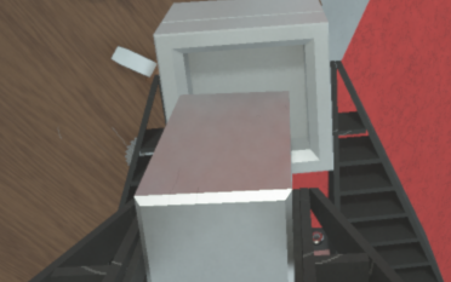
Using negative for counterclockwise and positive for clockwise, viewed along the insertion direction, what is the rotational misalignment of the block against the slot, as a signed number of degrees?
+2°
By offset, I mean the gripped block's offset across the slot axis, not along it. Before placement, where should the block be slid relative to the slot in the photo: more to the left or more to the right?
It should be slid more to the right.
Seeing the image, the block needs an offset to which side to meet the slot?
The right
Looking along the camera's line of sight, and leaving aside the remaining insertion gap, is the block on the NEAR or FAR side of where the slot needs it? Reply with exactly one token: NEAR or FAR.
FAR
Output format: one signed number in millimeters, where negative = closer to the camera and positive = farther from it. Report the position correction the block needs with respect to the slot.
-3
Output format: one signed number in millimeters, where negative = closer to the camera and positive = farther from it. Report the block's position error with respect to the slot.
3
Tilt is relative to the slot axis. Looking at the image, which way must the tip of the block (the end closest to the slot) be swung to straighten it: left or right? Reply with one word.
left
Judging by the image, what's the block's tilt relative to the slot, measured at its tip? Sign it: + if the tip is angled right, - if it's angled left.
3°
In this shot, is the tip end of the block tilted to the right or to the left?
It's tilted to the right.
